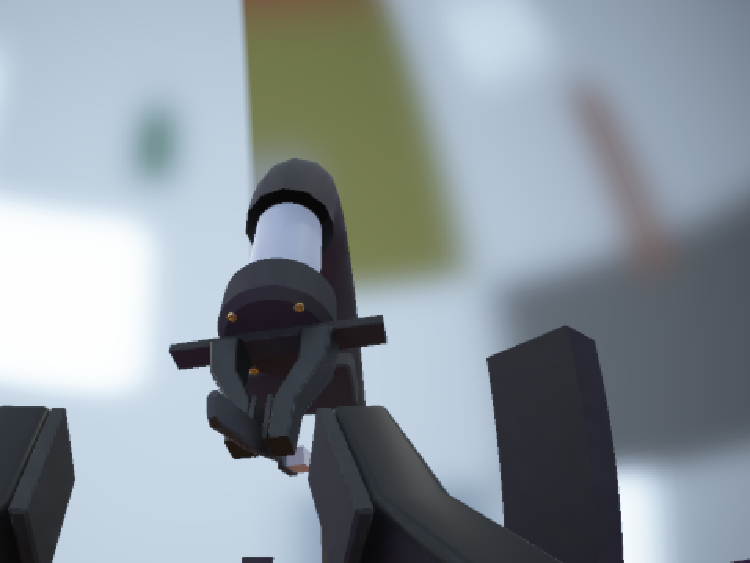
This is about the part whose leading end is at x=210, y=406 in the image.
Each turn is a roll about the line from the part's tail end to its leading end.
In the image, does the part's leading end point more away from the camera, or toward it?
Toward
